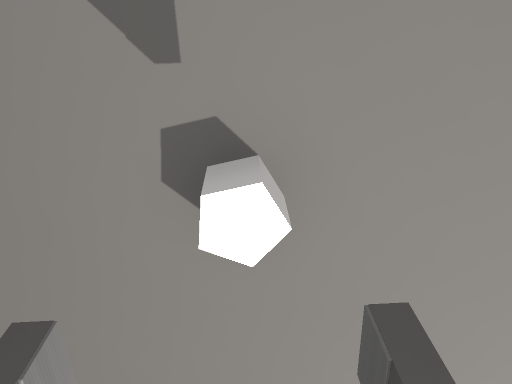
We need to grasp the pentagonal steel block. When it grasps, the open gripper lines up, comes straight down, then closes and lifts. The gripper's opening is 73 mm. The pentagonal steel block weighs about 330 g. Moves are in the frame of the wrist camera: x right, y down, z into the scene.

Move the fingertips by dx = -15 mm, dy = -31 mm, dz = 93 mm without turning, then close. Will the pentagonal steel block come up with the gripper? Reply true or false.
false
